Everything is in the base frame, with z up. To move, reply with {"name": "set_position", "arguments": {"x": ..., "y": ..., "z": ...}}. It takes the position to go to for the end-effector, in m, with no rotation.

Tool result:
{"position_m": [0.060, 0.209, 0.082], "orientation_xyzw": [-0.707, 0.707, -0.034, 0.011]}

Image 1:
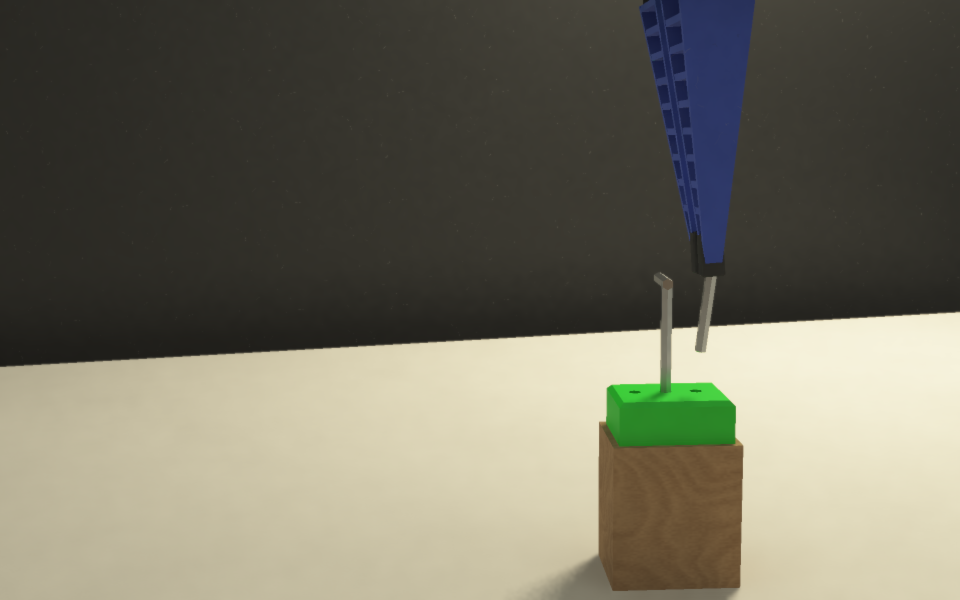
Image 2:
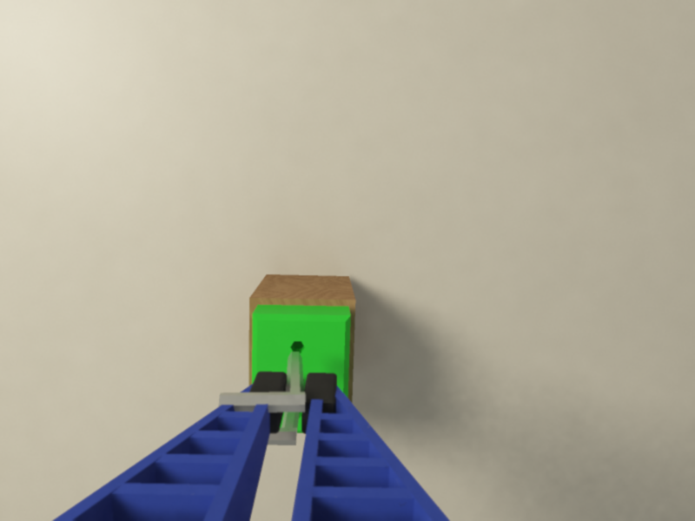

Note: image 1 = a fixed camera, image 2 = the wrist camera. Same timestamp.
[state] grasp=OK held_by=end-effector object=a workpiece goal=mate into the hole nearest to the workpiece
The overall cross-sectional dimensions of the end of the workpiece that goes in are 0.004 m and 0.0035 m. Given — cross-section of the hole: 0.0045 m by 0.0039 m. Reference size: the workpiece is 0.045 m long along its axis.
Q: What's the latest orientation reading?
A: [-0.707, 0.707, -0.034, 0.011]
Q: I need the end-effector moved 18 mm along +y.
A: {"name": "set_position", "arguments": {"x": 0.060, "y": 0.227, "z": 0.082}}
